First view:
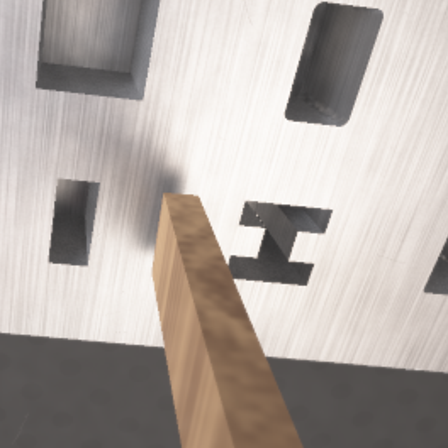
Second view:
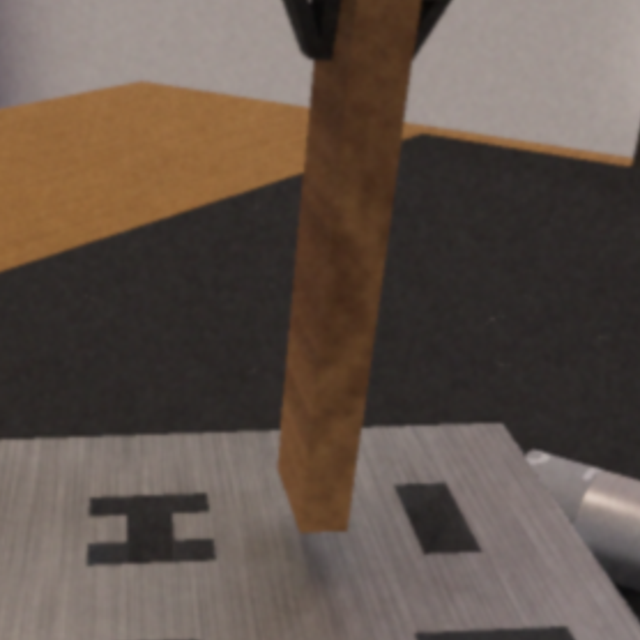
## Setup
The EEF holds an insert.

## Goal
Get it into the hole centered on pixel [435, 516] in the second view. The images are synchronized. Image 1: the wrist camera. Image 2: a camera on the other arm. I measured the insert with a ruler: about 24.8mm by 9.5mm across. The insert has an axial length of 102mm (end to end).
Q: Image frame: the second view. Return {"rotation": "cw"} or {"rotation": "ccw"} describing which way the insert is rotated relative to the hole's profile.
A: {"rotation": "ccw"}
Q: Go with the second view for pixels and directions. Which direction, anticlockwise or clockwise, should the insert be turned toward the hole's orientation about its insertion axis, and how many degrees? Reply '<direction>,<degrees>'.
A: clockwise,3
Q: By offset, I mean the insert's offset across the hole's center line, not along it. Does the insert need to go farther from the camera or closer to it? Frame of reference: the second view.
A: Farther from the camera, by 10.8 mm.
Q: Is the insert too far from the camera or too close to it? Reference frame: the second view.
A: Too close to the camera, by 10.8 mm.
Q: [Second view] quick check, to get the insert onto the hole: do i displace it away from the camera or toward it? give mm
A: away from the camera, 10.8 mm
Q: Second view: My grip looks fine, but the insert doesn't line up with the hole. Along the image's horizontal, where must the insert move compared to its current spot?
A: To the right of it.
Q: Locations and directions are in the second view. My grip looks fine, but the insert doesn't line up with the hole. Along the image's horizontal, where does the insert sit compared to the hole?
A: To the left of it.
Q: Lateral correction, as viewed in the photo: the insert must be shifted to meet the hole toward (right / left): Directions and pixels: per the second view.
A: Right
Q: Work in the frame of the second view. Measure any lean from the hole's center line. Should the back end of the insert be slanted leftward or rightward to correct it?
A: It should be slanted leftward.
